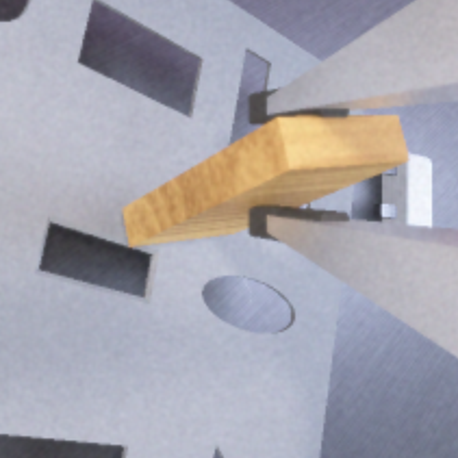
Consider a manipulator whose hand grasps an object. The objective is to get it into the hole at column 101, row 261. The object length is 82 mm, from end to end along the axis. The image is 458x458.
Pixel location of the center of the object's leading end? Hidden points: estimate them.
(179, 222)
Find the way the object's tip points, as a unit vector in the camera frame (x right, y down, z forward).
[-0.55, 0.29, 0.79]
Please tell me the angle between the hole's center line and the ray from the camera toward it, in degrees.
36 degrees
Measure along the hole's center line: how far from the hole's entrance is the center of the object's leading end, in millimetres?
10.9 mm
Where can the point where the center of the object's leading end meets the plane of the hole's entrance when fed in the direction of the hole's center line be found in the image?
(156, 223)
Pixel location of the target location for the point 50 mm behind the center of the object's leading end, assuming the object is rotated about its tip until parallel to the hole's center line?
(303, 216)
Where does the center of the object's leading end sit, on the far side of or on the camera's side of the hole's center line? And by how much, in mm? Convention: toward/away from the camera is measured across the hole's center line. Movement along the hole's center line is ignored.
far side, 21.4 mm
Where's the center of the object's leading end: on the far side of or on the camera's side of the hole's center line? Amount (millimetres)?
far side, 21.4 mm
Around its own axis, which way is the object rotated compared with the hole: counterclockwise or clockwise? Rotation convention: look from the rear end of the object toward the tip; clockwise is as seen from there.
counterclockwise
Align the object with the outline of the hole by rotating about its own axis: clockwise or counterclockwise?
clockwise
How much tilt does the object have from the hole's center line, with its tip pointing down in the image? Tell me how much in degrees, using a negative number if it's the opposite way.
12
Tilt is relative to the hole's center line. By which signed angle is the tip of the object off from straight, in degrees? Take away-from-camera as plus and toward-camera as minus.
+12°
